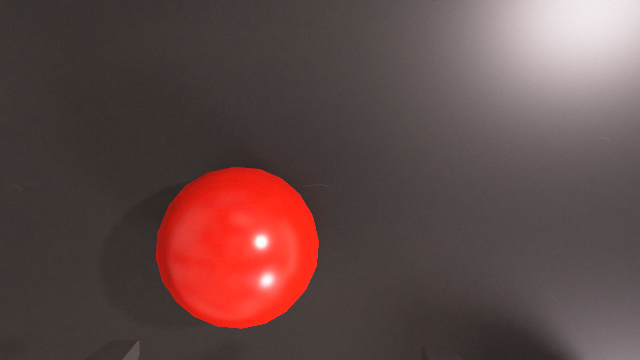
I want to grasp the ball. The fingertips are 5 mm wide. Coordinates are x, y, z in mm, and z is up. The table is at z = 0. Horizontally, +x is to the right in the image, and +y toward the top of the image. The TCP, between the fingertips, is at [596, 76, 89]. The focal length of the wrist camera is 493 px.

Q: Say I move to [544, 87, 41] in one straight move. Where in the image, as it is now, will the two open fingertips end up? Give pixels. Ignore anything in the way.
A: [43, 259] and [255, 263]

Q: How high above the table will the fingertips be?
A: 41 mm

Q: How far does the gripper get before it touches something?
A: About 55 mm

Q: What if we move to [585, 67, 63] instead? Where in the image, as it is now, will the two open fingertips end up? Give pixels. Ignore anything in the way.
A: [136, 337] and [373, 341]

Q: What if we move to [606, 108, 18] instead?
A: [222, 192] and [413, 196]

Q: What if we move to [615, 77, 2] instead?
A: [250, 255] and [424, 259]
